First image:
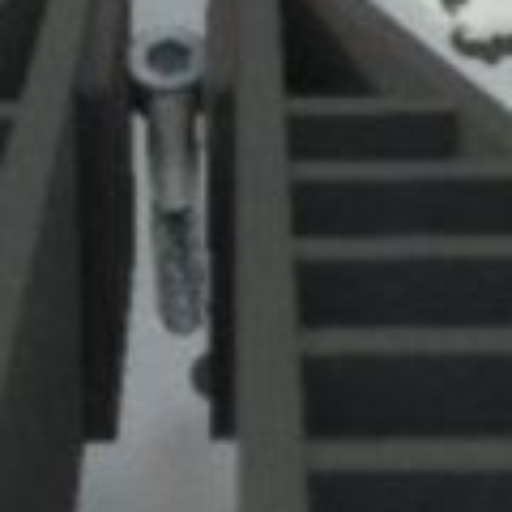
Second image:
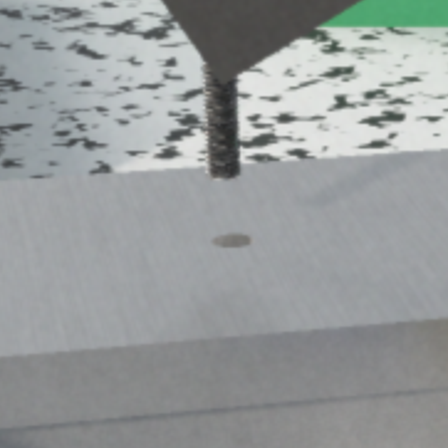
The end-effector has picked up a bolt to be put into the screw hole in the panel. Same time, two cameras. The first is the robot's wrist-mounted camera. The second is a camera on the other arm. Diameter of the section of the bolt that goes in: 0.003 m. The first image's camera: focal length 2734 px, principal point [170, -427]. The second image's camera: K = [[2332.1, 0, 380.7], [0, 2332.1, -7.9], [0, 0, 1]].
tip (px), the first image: [181, 315]
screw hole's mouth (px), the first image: [218, 375]
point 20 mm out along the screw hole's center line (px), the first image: [211, 174]
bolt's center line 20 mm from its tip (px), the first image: [170, 99]
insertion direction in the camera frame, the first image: [0.03, 0.74, 0.67]
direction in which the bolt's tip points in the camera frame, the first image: [0.03, 0.75, 0.66]
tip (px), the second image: [223, 176]
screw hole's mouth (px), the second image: [232, 240]
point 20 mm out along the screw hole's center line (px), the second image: [227, 6]
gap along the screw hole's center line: 6 mm
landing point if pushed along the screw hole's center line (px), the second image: [225, 248]
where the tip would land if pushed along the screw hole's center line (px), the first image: [184, 374]
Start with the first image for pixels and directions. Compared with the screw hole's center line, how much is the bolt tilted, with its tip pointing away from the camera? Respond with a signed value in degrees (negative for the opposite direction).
-1
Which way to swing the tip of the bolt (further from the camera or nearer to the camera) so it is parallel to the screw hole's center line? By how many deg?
further, 1°
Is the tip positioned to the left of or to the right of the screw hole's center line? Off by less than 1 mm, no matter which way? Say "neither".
left
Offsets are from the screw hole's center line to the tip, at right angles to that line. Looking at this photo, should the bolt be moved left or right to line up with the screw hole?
It should be moved right.
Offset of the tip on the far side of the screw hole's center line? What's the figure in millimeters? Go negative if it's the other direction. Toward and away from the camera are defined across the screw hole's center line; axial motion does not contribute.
0
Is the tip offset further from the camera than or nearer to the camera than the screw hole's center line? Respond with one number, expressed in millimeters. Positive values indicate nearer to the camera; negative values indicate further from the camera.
0
